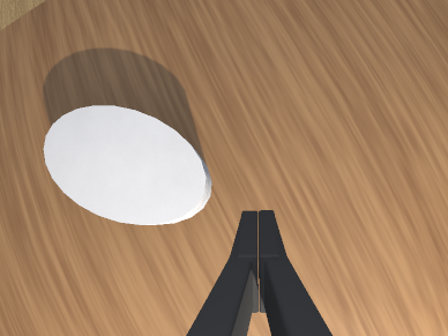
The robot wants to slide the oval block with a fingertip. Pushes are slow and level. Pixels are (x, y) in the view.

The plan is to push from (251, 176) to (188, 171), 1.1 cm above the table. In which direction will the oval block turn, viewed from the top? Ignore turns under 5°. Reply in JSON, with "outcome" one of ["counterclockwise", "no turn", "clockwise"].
{"outcome": "no turn"}
